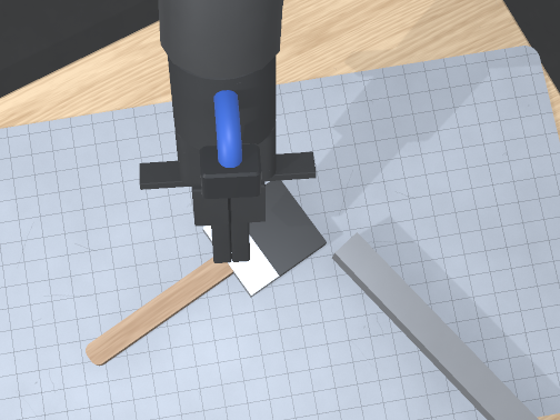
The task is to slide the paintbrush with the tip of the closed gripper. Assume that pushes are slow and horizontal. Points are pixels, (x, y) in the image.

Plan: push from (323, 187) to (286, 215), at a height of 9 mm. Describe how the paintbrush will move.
It slides along with almost no turn.
